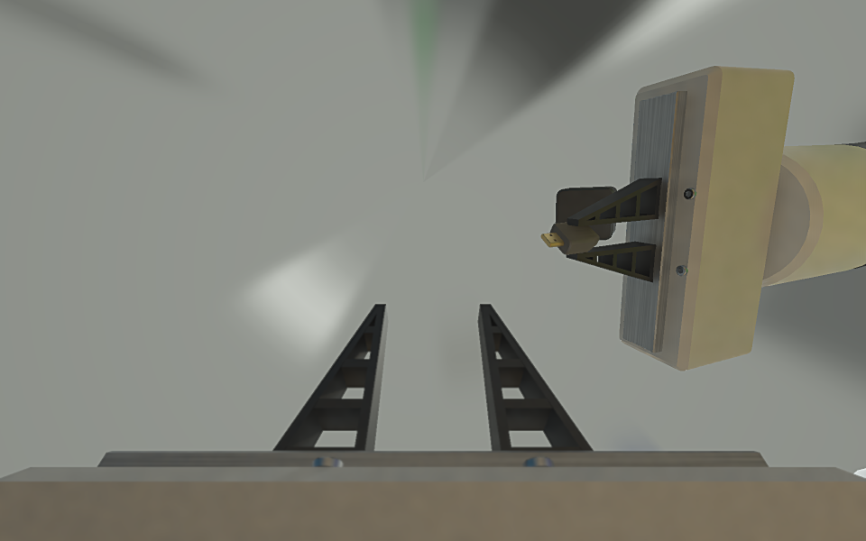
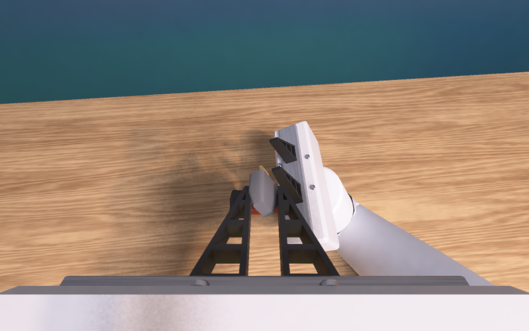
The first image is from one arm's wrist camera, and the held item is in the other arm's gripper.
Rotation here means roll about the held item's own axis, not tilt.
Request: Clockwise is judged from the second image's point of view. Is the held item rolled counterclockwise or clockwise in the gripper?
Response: counterclockwise
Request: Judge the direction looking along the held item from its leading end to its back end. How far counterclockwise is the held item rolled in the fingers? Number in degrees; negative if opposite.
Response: -30.4
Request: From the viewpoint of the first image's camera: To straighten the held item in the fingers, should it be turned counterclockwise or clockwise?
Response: counterclockwise
